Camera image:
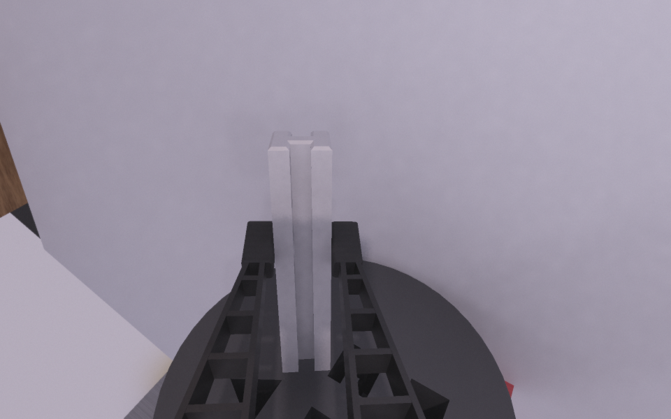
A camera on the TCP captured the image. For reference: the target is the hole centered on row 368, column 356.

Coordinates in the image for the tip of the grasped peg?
(306, 354)
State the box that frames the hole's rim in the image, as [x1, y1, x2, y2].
[327, 343, 385, 396]
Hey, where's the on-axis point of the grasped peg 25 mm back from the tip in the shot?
(305, 312)
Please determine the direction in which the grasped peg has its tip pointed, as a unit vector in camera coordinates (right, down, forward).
[-0.02, 0.90, 0.44]
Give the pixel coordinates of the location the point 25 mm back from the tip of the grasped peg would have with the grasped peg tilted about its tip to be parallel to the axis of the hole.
(307, 326)
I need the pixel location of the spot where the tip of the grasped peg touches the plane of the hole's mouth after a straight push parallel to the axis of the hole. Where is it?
(306, 368)
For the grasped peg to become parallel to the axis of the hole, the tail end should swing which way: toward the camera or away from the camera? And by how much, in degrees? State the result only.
17° toward
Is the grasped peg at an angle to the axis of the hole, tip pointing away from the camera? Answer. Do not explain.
no
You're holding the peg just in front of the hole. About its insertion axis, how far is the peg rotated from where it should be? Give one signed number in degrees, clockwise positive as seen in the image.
-34°
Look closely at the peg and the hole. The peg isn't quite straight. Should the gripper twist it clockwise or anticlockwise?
clockwise
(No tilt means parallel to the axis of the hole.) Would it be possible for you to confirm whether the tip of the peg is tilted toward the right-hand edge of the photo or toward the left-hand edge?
It is tilted toward the right-hand edge.
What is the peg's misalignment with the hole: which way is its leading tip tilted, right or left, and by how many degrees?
Right, 4 degrees
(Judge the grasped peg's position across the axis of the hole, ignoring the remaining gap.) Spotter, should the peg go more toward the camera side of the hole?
No
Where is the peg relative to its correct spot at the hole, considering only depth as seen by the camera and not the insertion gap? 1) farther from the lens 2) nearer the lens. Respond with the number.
2
